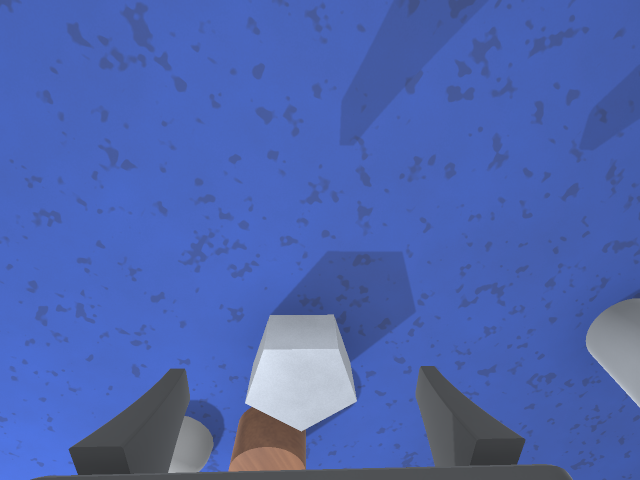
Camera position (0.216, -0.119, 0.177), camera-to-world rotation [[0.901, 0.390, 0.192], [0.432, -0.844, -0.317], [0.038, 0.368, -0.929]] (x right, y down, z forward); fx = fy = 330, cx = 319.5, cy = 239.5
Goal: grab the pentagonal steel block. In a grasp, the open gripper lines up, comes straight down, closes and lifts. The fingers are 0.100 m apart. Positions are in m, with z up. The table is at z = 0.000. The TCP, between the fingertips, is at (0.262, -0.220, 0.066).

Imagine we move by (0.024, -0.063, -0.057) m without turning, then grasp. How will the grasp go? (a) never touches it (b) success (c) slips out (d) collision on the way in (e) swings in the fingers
c

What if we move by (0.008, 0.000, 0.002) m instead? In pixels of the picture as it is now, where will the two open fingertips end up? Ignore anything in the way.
(204, 392) and (433, 389)

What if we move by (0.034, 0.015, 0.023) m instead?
(269, 431) and (531, 427)

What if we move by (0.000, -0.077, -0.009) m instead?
(149, 472) and (337, 468)

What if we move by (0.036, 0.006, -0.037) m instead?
(277, 343) and (455, 341)

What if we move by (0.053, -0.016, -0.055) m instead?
(291, 359) and (447, 358)

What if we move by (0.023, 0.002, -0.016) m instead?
(247, 370) and (449, 368)

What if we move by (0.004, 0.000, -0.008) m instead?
(203, 372) and (419, 369)
